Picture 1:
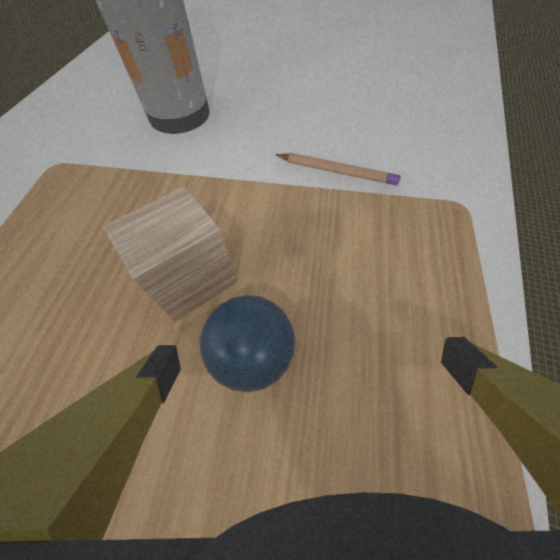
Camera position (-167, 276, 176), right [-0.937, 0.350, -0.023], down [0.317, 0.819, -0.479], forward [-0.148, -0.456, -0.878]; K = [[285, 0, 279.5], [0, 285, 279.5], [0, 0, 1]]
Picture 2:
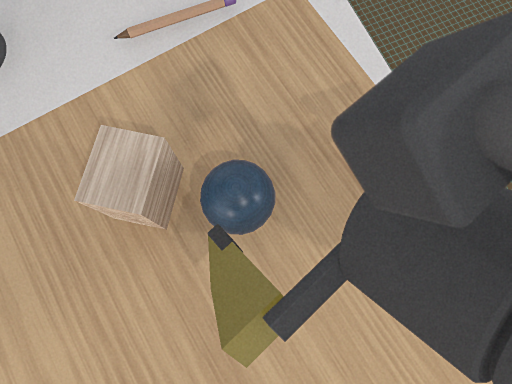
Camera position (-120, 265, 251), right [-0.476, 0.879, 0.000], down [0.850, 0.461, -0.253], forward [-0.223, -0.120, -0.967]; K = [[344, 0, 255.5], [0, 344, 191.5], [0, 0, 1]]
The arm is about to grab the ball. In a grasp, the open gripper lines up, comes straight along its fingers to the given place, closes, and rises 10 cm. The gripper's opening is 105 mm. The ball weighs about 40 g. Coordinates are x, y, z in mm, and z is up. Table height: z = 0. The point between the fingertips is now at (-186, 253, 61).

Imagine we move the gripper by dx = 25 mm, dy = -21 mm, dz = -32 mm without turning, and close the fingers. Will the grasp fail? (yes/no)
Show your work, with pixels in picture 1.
Open fingertips: (144, 351) and (347, 346)
Their height above the table: 30 mm
Way in: clear.
The fingers overlap it by 19 mm from their tips.
Width at the pads: 47 mm
Once gripped, the pads press on it about 20° from head-on.
Weight: about 40 g
Center of mass: (248, 342)
The pads can hold that.
Answer: no

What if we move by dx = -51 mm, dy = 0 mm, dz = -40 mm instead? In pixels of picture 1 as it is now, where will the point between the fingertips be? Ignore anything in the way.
(391, 338)

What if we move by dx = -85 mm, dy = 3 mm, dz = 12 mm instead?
(510, 277)

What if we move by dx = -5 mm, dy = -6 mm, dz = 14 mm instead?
(319, 324)
